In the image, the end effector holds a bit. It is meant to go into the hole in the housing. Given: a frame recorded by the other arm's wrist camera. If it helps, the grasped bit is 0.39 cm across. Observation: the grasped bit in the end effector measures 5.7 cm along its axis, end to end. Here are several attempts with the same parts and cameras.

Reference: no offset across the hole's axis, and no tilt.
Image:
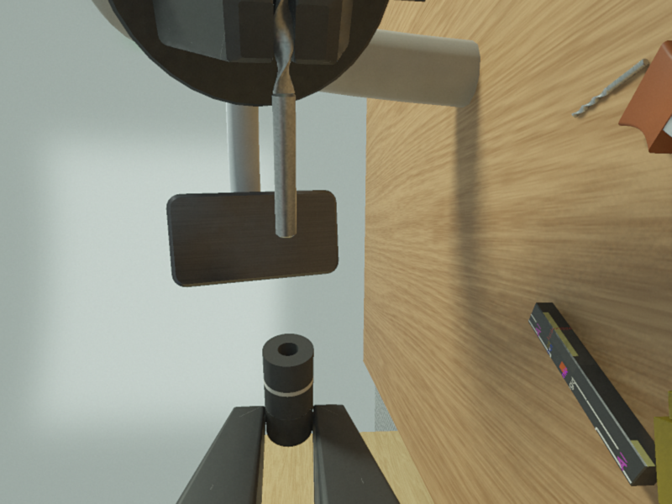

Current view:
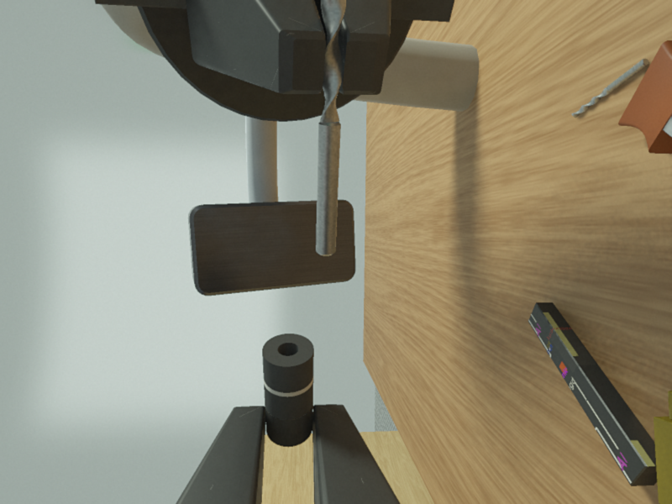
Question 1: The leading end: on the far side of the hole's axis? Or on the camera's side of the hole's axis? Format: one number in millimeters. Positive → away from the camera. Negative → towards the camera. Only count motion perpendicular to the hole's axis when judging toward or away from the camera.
1.6

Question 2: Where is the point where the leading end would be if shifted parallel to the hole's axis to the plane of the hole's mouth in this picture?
[323, 344]

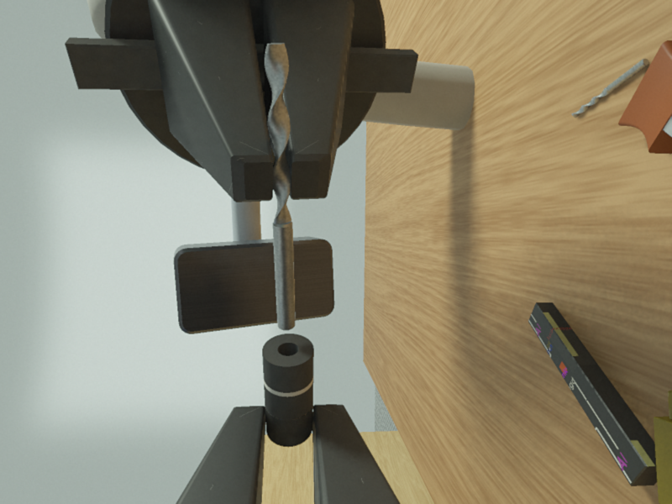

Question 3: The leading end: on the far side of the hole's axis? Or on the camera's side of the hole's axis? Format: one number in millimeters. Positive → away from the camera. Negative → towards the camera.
3.5

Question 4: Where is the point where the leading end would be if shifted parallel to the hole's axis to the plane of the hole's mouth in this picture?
[286, 339]

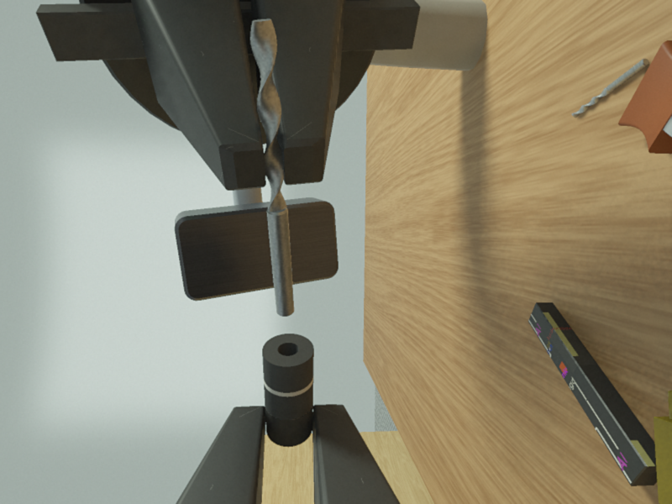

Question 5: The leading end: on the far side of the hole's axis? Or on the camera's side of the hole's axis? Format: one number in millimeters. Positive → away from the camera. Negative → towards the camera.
3.9

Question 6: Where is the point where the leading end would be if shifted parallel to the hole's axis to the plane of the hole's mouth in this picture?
[286, 338]

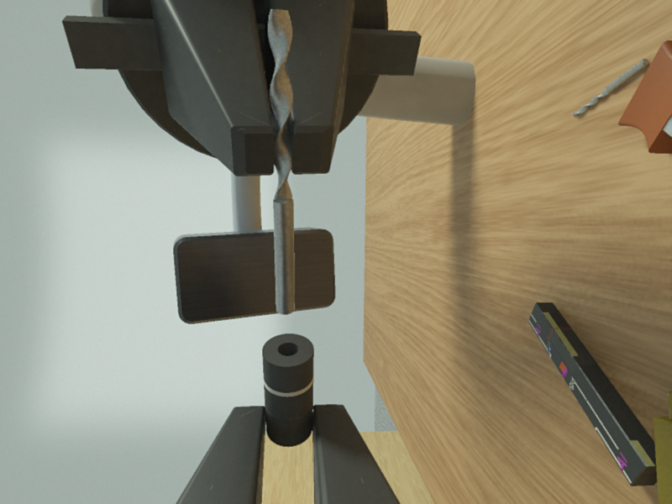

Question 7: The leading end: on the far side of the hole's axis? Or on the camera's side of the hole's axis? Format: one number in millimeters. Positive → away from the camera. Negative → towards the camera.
2.5

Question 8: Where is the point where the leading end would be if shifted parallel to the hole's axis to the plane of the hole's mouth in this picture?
[286, 342]

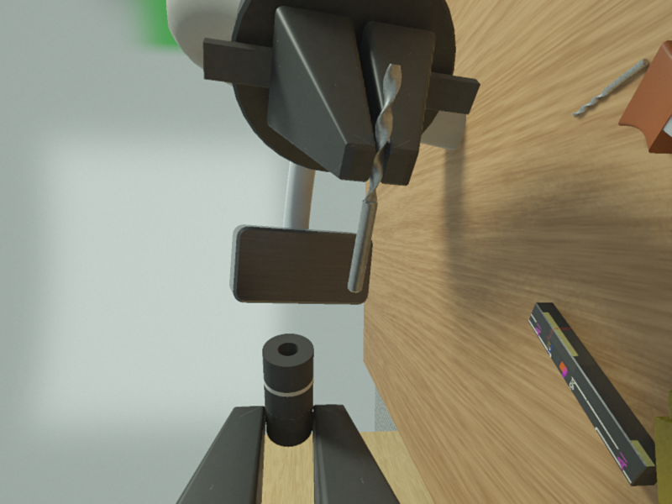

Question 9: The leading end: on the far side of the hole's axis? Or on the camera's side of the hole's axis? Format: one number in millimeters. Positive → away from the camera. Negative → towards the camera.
25.3

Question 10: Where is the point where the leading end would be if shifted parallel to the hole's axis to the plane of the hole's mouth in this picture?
[354, 290]

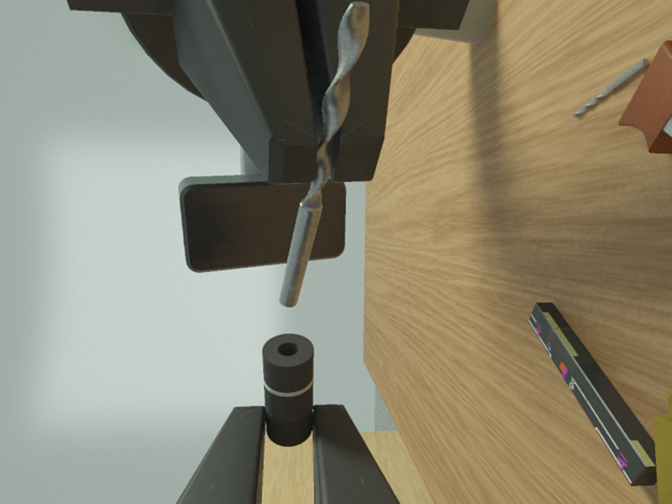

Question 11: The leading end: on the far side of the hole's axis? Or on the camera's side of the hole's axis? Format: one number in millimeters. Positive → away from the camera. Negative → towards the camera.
1.2

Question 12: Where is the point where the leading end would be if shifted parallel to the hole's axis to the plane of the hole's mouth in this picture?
[288, 345]

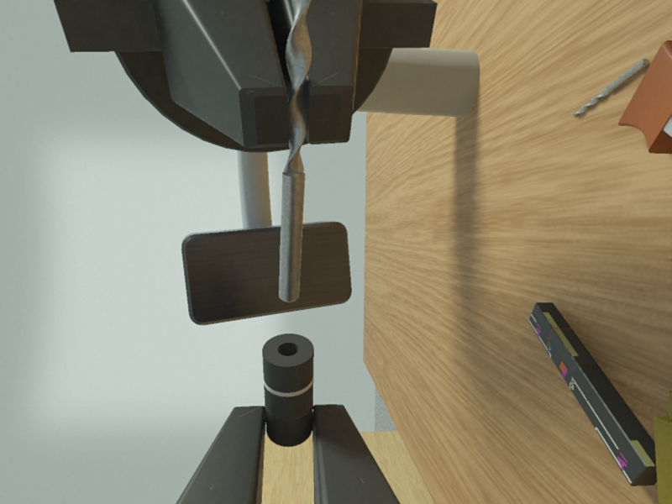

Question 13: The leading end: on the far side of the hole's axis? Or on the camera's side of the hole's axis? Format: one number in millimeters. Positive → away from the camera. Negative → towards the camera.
-3.2

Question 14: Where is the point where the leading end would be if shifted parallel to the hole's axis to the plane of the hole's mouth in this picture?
[289, 358]
